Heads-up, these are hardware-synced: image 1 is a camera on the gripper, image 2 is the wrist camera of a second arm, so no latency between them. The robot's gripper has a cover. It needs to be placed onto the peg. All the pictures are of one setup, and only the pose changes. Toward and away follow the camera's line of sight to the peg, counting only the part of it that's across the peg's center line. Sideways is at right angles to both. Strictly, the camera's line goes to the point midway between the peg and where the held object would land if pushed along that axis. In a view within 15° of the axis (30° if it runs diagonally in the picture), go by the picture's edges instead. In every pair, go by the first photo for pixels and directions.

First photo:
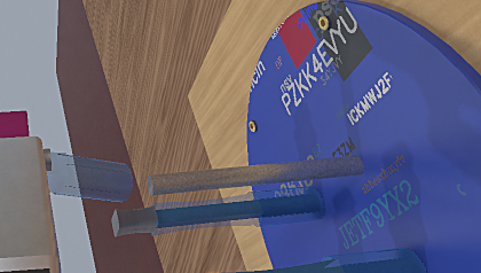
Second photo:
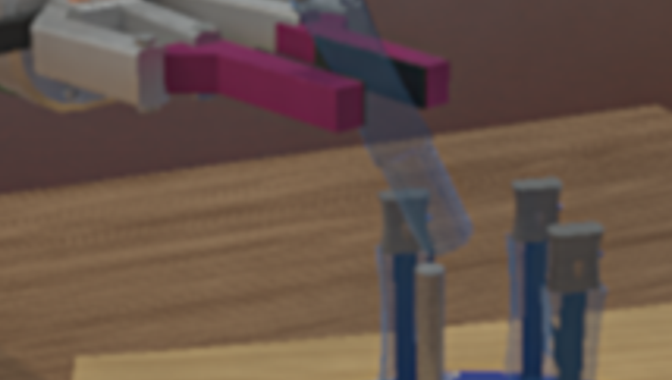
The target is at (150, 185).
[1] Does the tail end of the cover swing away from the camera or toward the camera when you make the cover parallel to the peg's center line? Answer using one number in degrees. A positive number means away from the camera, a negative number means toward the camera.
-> 22
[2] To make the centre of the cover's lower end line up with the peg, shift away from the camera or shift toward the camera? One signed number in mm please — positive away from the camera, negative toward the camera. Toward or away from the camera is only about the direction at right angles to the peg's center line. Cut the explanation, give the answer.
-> -4.4

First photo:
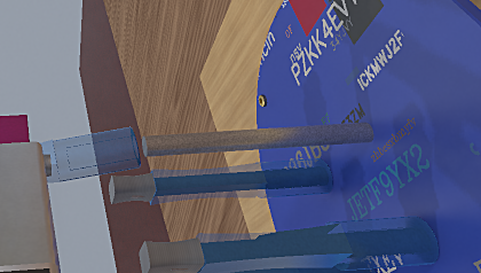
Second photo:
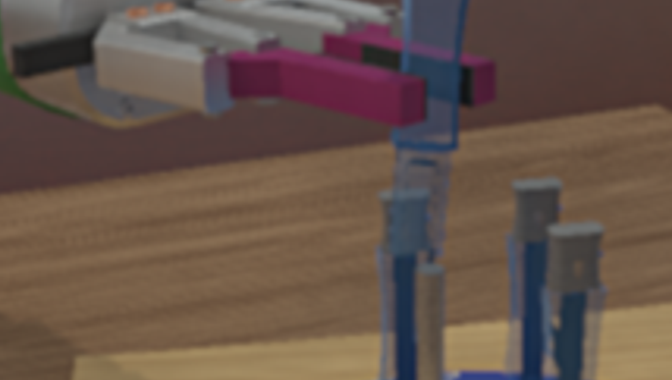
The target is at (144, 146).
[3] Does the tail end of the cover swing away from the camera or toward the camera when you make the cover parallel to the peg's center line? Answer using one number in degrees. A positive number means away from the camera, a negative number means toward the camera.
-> -4
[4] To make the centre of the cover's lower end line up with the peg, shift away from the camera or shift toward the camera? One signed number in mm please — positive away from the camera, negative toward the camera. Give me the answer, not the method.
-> 3.3

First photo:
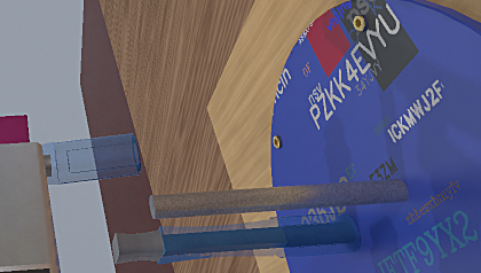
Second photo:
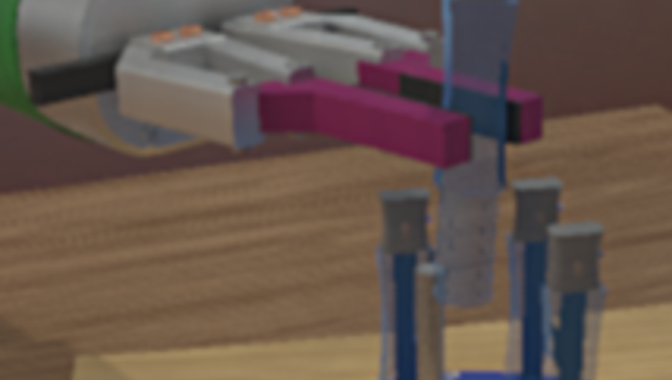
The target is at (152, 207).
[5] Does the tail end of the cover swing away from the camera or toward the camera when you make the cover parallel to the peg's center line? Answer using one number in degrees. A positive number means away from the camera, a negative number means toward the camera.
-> -3
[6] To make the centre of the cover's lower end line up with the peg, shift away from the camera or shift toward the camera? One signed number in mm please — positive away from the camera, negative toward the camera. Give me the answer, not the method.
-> -9.8

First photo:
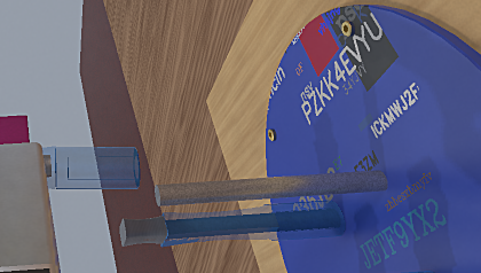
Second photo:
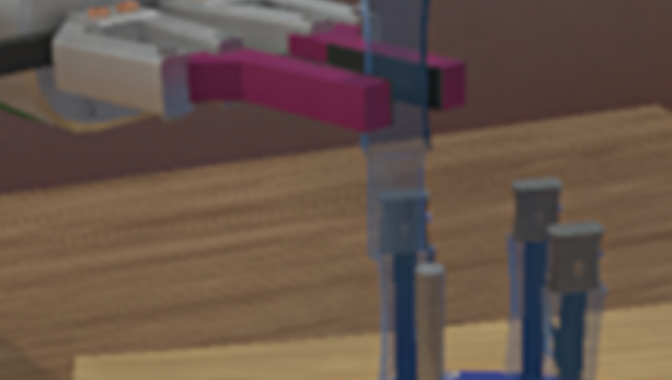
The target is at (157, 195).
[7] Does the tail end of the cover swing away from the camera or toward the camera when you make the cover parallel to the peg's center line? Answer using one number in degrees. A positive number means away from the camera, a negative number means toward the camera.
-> -2
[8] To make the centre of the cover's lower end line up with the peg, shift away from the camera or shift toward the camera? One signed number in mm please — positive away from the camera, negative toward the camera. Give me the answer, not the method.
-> 5.9

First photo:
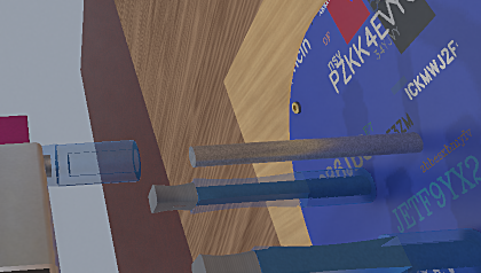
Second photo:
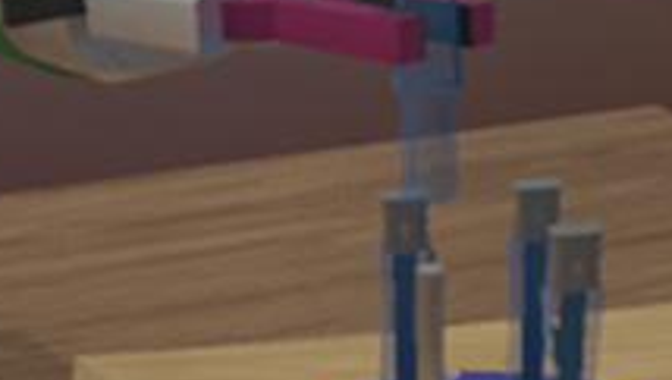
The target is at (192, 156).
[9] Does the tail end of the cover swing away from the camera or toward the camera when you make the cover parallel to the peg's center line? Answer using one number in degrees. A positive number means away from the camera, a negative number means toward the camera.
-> 0
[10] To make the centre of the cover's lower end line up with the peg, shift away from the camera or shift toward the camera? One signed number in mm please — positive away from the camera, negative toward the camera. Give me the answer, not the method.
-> 0.0

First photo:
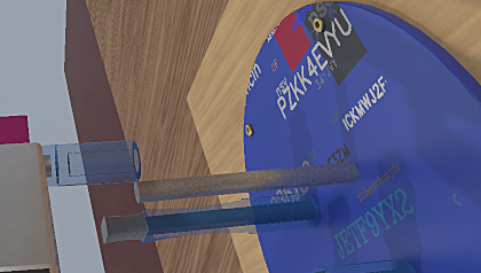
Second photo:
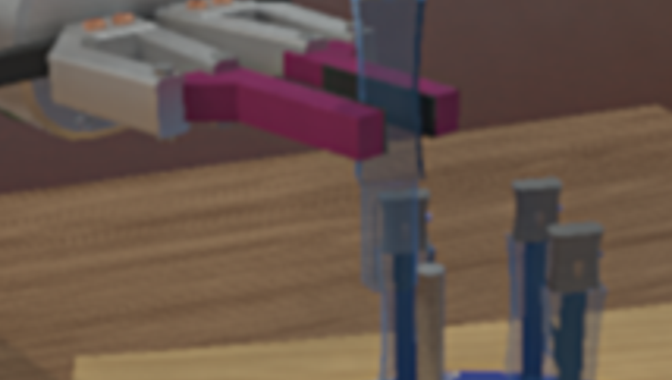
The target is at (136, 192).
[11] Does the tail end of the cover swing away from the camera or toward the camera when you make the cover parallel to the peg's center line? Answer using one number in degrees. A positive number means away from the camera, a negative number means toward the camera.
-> -1
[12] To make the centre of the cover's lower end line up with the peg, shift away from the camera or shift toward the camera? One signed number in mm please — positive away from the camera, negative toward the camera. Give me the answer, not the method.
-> 7.1
